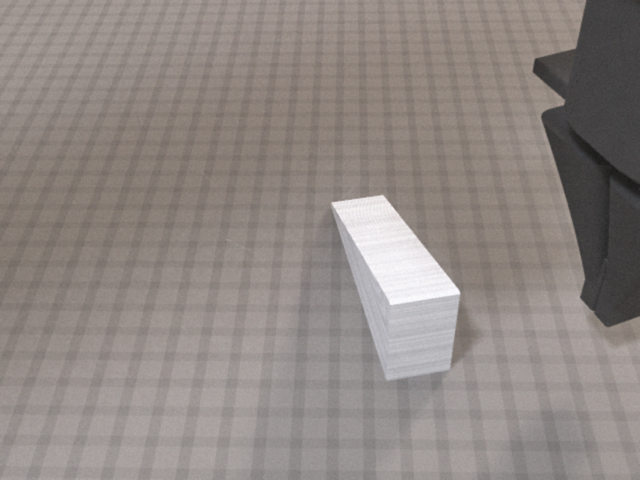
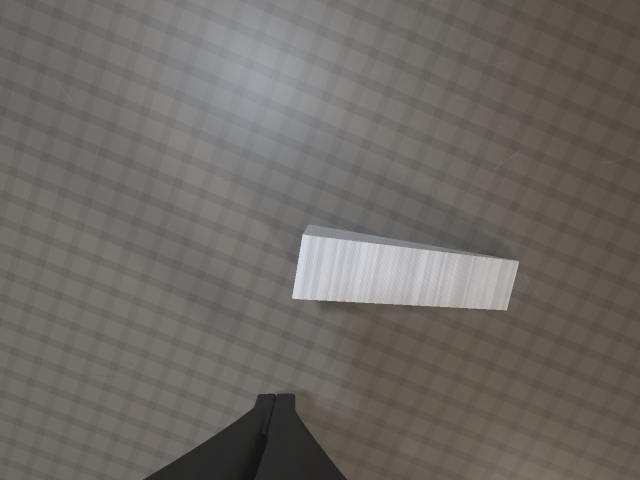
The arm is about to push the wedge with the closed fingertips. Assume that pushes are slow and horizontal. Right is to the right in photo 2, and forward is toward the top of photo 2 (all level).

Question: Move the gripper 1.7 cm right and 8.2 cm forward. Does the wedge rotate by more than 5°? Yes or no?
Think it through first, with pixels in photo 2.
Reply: The push goes from [277, 411] to [314, 224].
In photo 2, it goes mostly up.
The center of mass is at [382, 267].
The push's line passes left of the center of mass.
Pushing up, left of the center of mass, turns it clockwise.
Answer: Yes
